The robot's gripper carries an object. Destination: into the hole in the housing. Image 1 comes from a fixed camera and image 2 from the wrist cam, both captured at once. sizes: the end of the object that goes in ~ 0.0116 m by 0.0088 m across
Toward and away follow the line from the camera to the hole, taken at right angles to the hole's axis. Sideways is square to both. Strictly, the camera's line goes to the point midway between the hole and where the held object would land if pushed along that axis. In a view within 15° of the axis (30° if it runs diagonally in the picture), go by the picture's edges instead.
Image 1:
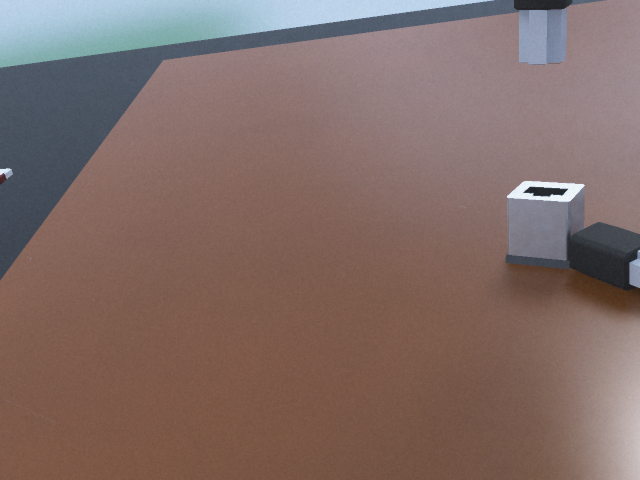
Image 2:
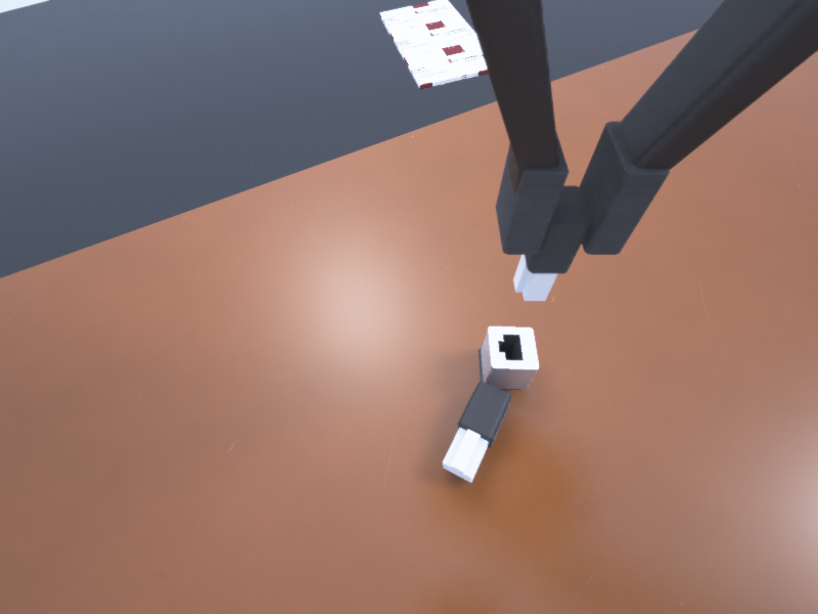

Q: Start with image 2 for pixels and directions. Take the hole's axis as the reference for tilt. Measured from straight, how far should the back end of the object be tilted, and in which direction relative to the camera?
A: 2°, away from the camera
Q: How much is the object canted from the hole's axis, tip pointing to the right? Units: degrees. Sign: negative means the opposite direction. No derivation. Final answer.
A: 0
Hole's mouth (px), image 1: (545, 190)
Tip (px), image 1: (542, 61)
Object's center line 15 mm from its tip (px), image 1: (543, 7)
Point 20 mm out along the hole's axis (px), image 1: (545, 125)
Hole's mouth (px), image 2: (512, 347)
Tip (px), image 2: (531, 286)
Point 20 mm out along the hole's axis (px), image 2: (525, 319)
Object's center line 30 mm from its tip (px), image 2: (558, 218)
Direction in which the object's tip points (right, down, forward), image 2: [0.00, 0.55, 0.83]
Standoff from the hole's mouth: 39.0 mm
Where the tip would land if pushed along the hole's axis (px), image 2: (506, 346)
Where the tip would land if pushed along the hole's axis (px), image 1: (543, 193)
